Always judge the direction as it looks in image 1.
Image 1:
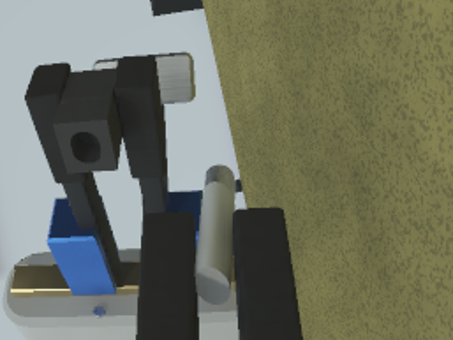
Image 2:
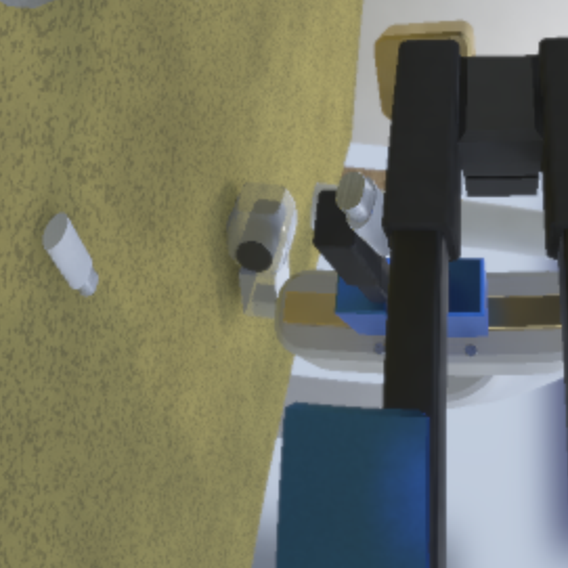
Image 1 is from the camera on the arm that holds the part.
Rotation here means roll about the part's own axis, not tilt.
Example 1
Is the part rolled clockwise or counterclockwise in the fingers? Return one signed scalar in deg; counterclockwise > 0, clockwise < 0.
8

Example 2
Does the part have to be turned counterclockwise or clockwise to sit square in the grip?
clockwise
